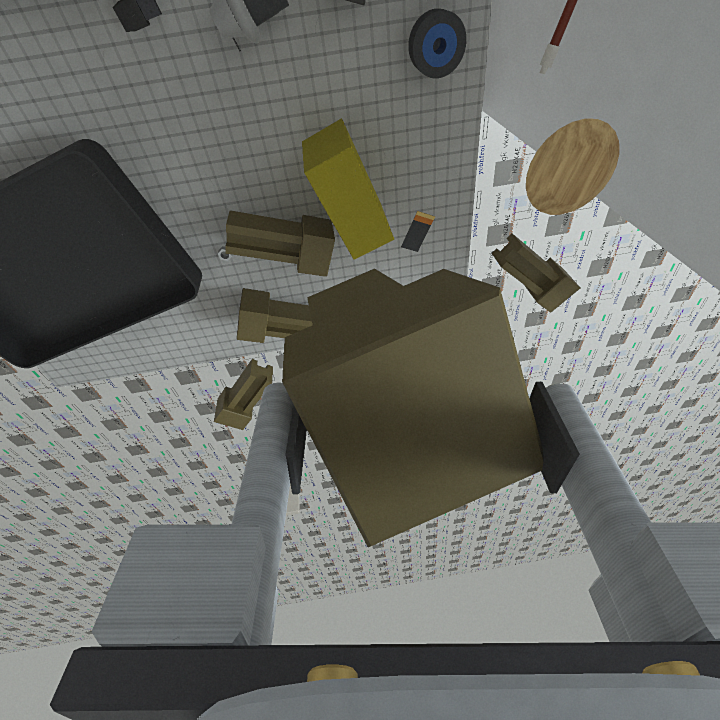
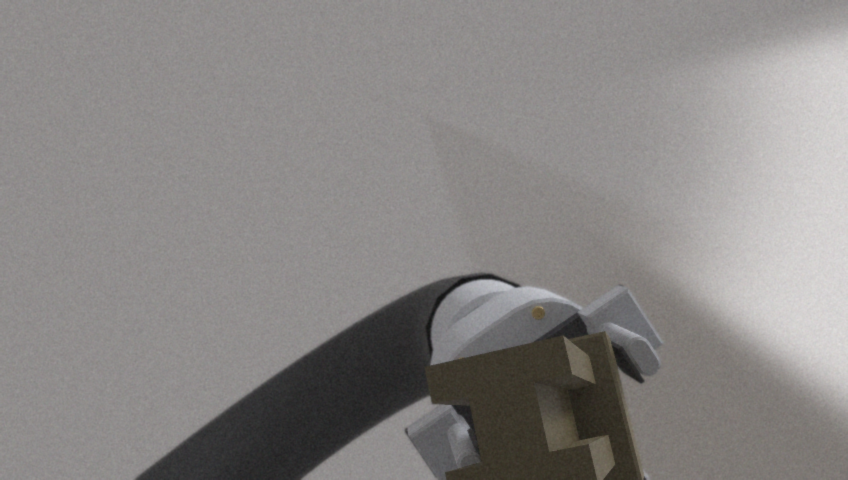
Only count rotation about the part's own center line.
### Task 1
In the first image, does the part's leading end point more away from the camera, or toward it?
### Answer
away
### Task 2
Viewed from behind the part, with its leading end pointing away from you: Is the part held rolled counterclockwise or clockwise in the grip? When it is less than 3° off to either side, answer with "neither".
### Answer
counterclockwise
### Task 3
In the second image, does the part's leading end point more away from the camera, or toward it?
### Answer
toward
